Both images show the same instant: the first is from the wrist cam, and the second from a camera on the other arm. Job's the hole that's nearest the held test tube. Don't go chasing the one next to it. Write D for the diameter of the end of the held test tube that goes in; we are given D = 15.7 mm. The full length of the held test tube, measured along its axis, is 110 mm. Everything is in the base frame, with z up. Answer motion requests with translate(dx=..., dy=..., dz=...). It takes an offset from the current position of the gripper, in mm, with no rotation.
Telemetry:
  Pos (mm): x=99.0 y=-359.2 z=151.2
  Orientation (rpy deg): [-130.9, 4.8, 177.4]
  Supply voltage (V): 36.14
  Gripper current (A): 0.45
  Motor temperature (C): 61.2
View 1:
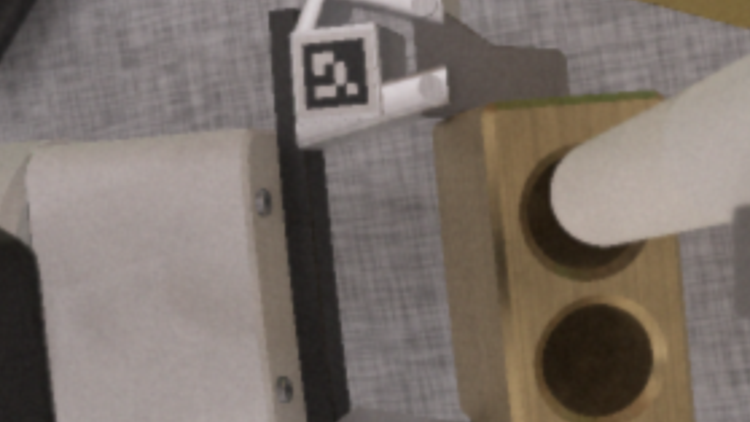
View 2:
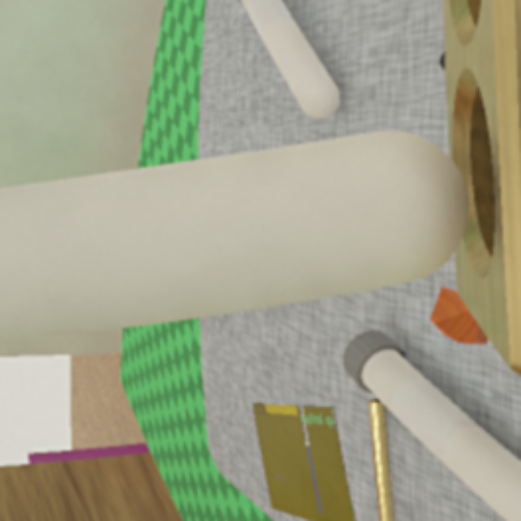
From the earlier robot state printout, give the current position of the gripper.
x=99.0 y=-359.2 z=151.2
